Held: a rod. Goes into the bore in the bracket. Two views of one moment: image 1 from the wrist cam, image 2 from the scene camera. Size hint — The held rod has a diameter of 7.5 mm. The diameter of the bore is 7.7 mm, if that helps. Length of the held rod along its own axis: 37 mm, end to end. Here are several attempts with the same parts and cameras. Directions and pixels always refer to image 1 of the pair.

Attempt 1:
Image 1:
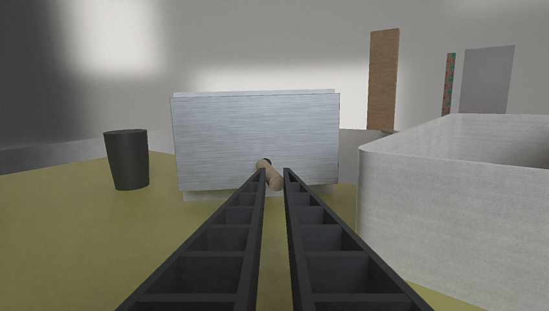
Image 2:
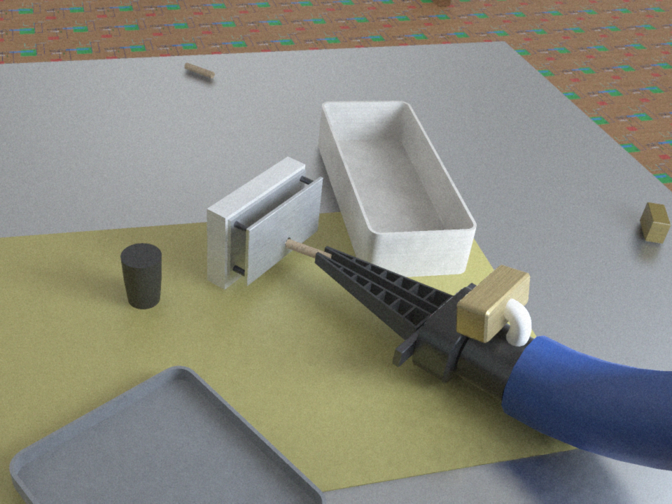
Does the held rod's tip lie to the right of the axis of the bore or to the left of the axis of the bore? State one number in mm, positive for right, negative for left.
-2

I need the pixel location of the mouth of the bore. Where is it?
x=265, y=164

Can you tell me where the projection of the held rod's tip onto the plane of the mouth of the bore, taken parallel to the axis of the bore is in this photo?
x=262, y=164

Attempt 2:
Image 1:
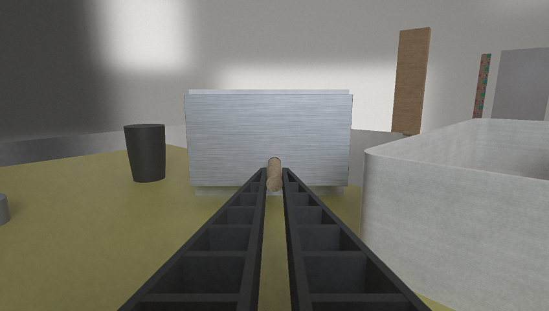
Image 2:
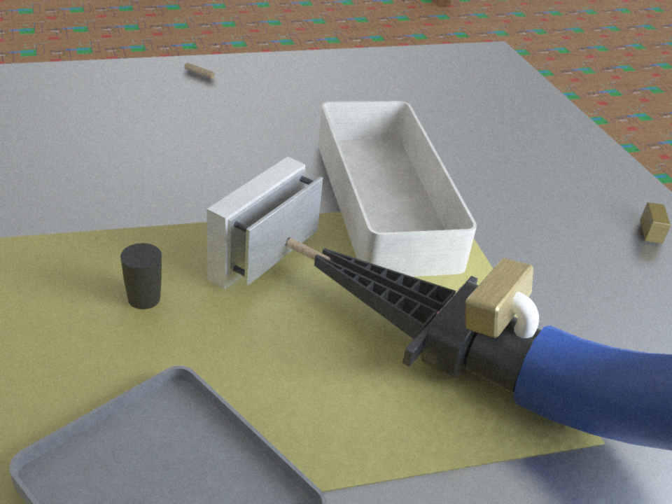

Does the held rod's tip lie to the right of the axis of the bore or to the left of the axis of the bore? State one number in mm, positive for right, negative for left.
0

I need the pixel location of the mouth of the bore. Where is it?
x=274, y=163

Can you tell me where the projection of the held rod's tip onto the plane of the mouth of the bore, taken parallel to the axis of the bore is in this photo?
x=274, y=163

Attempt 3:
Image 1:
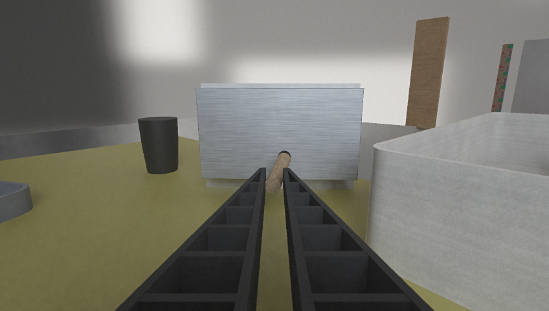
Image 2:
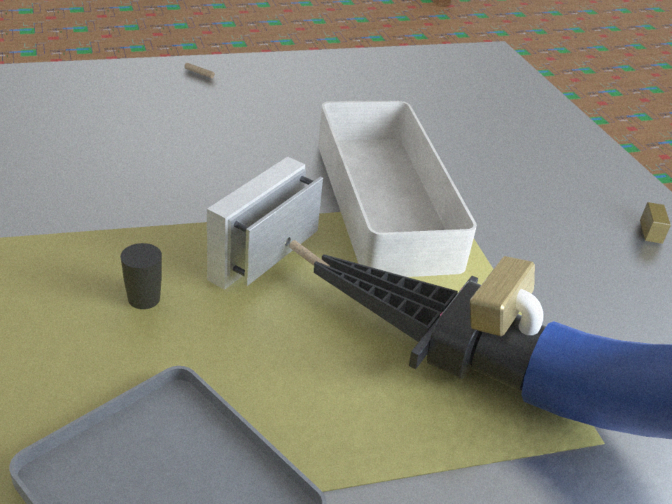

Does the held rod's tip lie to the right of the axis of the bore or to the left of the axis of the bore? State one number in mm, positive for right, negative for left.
0

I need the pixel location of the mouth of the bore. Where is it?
x=284, y=157

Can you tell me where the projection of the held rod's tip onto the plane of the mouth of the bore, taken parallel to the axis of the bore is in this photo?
x=284, y=157

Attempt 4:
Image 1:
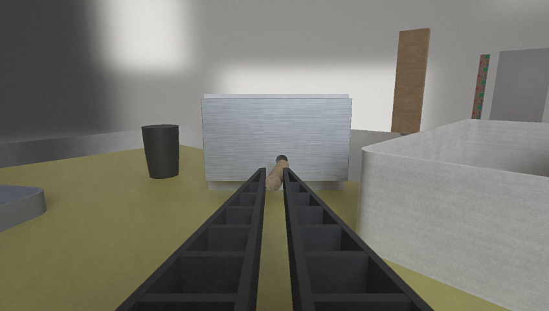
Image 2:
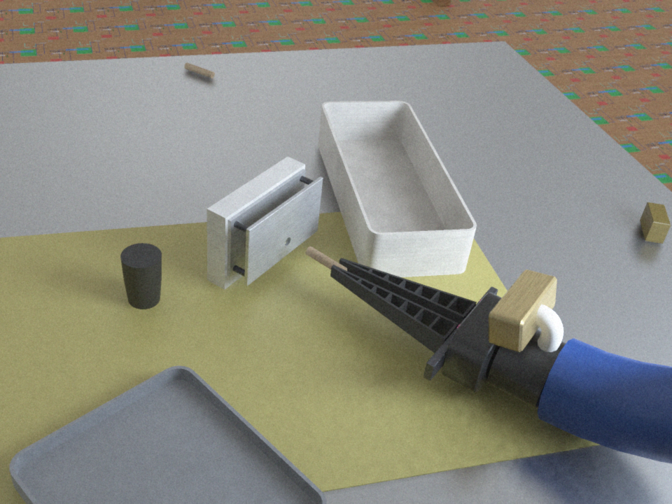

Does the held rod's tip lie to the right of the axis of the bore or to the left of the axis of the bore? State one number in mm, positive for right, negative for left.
0

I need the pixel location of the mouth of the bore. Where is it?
x=281, y=160

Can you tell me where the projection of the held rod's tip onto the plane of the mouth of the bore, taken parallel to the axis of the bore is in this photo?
x=281, y=158
